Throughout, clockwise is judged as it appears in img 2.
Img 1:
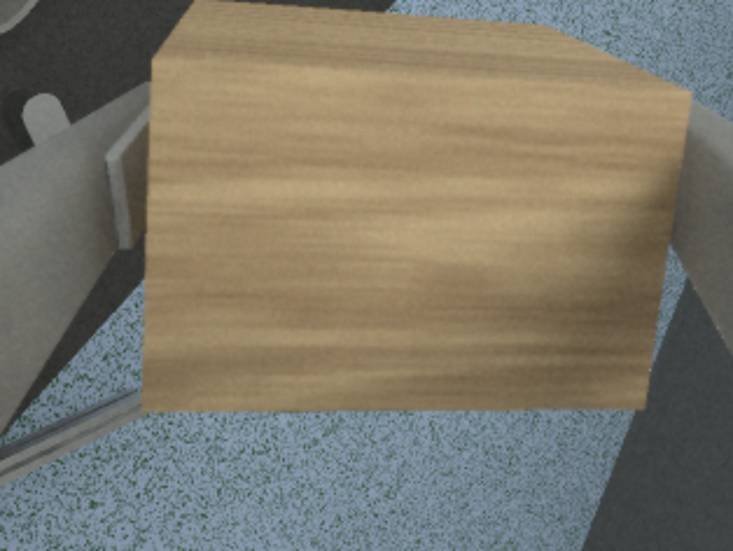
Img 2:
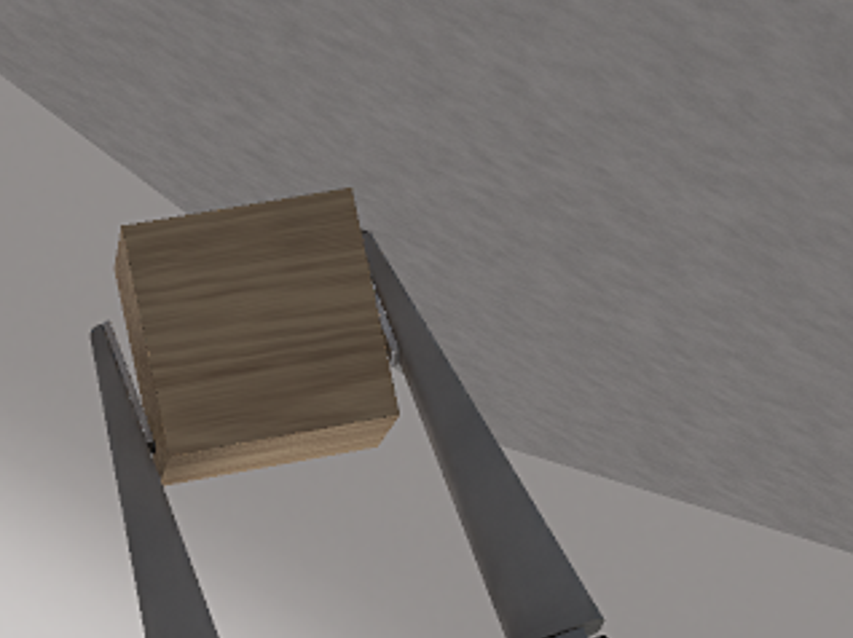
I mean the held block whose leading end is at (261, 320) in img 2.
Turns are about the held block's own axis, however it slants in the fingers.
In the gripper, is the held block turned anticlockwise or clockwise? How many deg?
Clockwise, 9°
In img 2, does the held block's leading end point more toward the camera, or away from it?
Toward
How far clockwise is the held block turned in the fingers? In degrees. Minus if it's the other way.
9
